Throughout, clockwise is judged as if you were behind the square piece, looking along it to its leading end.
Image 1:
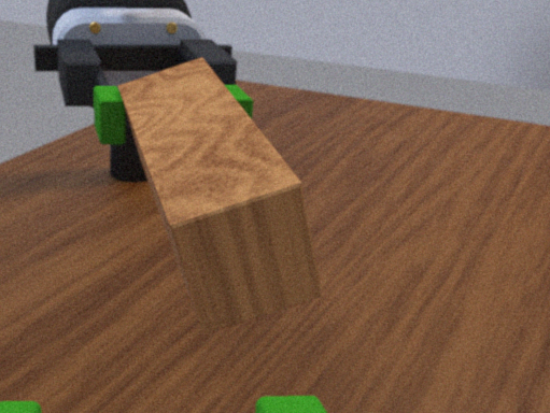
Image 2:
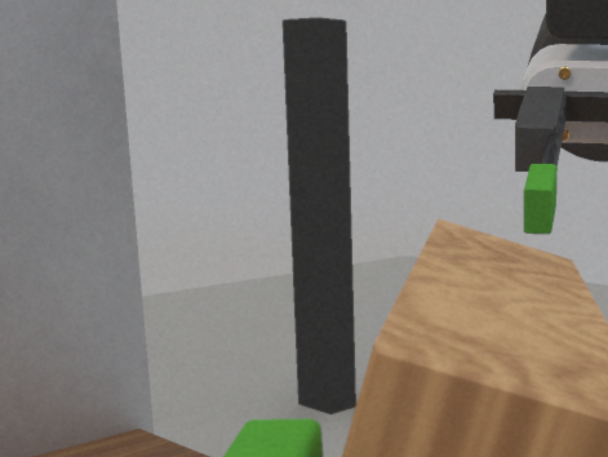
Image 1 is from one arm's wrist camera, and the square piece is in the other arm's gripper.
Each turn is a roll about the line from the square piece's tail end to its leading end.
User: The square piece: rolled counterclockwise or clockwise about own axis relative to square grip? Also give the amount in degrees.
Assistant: Clockwise, 18°
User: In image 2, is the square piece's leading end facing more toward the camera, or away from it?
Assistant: Away
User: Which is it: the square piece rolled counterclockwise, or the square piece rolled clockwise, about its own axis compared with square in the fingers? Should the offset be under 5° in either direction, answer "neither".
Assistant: Clockwise
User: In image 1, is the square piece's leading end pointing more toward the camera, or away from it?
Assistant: Toward
